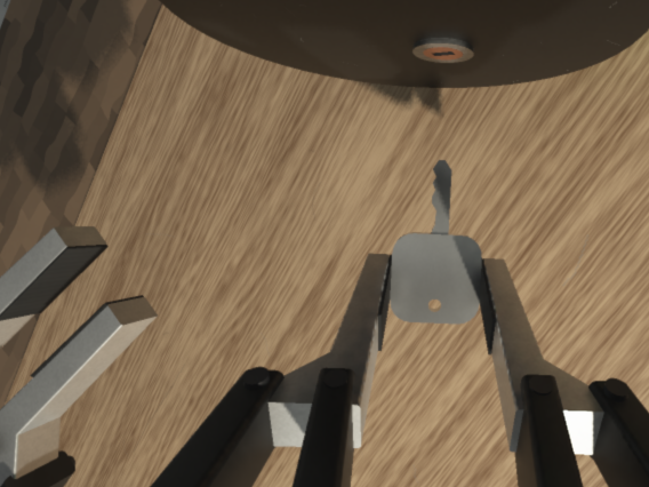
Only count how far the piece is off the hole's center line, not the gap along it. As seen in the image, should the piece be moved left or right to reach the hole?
Left
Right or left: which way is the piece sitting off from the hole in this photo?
right
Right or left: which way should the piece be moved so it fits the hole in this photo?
left
